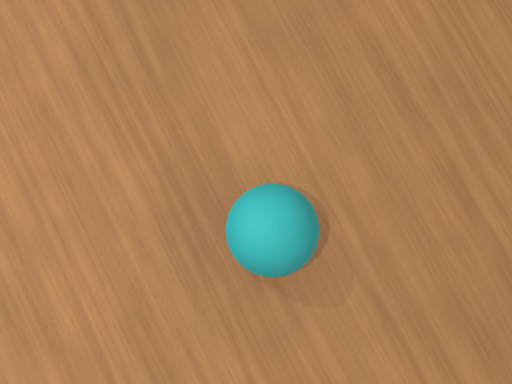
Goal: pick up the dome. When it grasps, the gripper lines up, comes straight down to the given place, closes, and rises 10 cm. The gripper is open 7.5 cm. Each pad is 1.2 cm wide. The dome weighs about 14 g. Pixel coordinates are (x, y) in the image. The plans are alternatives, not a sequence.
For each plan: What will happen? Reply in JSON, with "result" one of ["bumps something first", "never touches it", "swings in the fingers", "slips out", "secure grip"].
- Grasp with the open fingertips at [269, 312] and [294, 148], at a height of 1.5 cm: {"result": "slips out"}
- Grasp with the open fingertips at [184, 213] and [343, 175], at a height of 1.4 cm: {"result": "slips out"}
